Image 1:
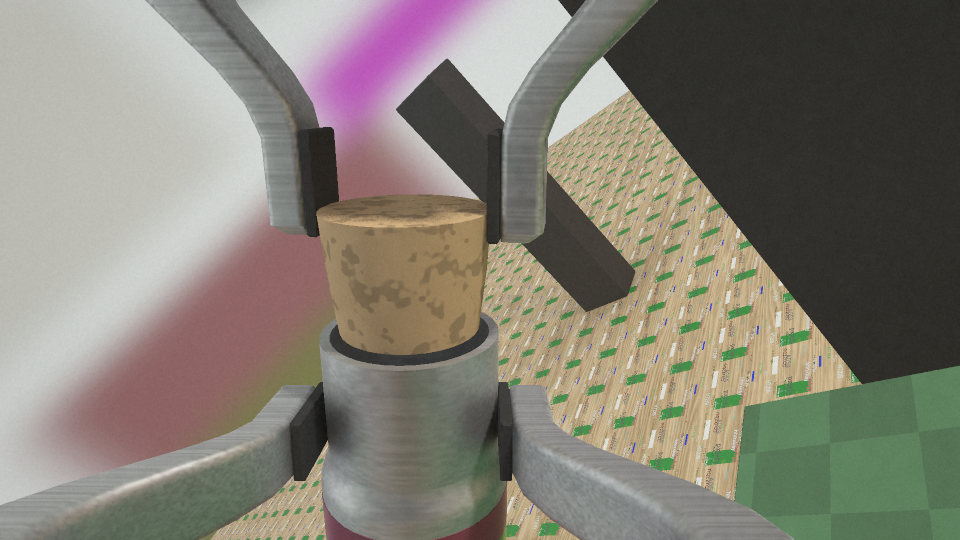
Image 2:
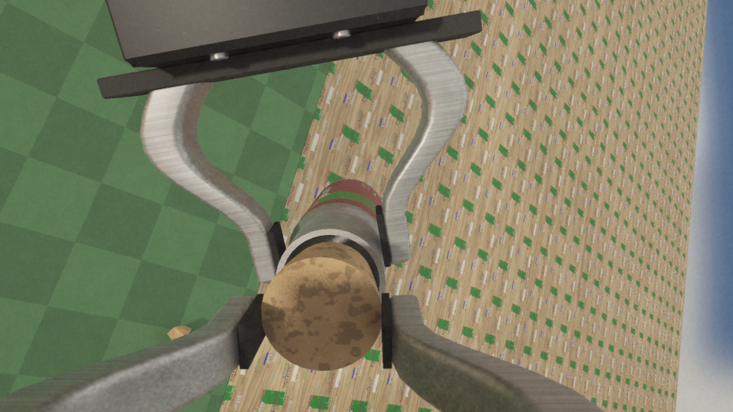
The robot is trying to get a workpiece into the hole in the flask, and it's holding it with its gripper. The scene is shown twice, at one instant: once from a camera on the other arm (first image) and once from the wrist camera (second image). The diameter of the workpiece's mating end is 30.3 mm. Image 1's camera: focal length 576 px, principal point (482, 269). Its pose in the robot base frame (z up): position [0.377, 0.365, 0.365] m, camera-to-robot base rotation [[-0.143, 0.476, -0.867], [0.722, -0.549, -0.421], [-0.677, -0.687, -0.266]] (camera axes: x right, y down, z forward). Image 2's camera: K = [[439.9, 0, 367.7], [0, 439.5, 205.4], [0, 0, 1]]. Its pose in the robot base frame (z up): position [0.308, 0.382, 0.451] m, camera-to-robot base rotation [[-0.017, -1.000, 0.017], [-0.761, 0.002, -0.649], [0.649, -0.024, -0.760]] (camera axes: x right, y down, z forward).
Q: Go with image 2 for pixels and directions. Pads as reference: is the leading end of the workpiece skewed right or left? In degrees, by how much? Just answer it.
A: 0 degrees
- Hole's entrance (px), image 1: (410, 330)
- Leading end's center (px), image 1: (410, 325)
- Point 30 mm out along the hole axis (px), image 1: (404, 179)
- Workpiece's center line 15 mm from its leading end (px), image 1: (407, 252)
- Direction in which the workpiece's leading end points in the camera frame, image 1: [0.00, 0.96, 0.29]
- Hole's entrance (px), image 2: (330, 282)
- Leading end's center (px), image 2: (330, 283)
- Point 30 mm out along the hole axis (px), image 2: (319, 324)
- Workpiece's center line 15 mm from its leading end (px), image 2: (325, 302)
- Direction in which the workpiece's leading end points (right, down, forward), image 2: [0.01, -0.19, 0.98]
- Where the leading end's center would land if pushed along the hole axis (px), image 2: (330, 282)
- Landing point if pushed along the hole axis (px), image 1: (410, 330)
